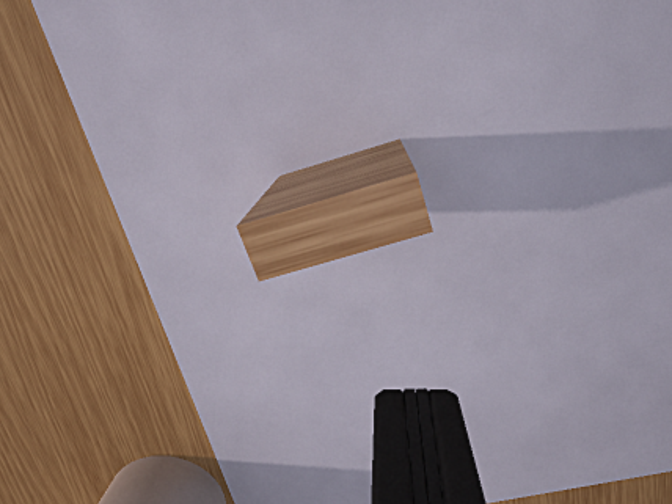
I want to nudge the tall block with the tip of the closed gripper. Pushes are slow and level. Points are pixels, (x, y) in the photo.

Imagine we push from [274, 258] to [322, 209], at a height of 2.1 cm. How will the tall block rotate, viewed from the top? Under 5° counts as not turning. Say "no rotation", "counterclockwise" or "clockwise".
clockwise
